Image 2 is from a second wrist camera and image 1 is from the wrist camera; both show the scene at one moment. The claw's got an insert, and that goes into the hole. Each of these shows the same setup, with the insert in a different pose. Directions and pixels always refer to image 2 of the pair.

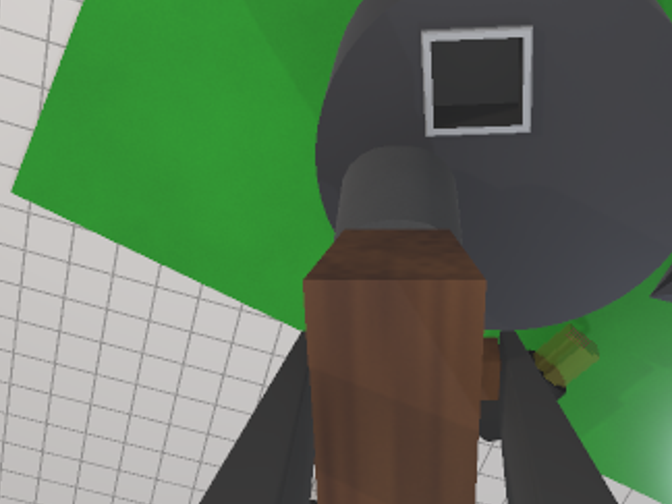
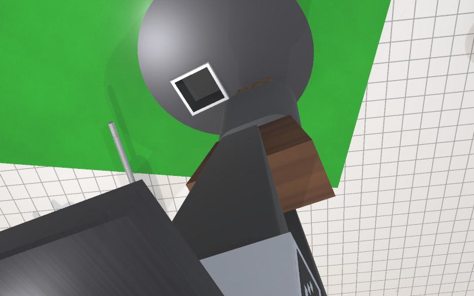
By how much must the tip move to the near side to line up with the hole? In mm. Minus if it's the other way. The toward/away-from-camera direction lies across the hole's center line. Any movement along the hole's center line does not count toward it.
2.5
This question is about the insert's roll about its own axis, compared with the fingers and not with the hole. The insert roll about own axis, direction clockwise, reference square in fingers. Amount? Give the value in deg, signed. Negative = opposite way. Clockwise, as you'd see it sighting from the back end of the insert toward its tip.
0
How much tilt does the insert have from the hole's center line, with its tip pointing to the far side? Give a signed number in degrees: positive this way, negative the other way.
0
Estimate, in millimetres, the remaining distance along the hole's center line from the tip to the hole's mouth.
0.7 mm

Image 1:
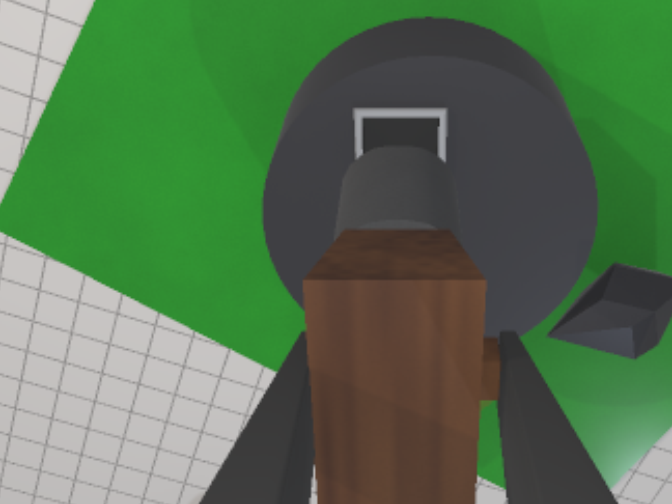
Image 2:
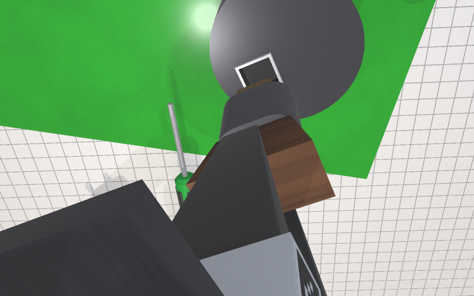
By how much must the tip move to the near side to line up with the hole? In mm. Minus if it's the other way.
0.0
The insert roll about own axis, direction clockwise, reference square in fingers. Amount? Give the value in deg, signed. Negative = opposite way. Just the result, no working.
0
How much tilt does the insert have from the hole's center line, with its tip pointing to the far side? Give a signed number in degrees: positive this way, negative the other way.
0
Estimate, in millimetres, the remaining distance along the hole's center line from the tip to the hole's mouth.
28.4 mm
